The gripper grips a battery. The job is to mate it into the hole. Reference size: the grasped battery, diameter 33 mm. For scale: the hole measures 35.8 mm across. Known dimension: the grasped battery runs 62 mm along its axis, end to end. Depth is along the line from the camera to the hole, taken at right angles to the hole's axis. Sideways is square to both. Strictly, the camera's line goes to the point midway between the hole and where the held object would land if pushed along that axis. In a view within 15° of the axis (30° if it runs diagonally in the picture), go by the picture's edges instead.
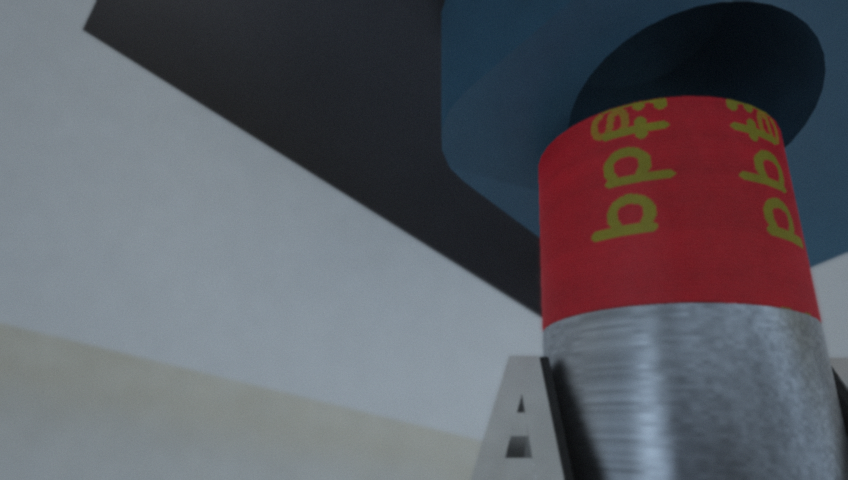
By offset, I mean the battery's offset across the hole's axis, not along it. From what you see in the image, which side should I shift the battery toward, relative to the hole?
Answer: The right
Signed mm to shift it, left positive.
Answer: -7.1 mm
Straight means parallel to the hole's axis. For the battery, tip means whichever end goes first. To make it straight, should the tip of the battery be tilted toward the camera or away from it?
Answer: The tip should be tilted 15° away from the camera.
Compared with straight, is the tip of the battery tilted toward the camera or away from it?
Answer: The tip is tilted 15° toward the camera.
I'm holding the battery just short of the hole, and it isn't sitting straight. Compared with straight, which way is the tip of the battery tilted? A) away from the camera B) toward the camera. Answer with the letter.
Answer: B
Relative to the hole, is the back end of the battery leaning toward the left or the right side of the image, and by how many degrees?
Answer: Toward the left side, 13 degrees
